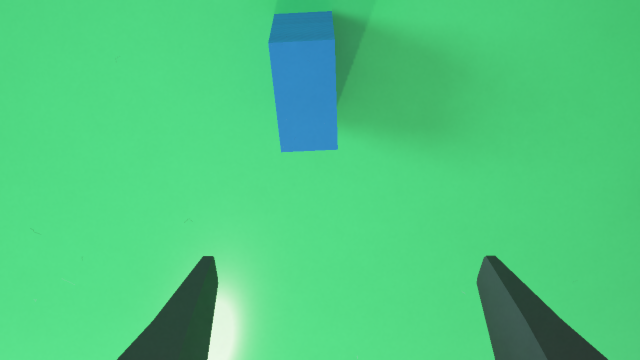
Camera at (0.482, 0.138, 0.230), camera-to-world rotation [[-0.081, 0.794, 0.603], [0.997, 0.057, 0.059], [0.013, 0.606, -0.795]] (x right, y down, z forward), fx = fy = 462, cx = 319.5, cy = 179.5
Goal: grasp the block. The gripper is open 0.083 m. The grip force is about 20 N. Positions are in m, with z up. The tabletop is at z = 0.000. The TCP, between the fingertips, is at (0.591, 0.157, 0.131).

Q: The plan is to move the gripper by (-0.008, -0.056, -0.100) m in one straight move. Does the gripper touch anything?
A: Yes
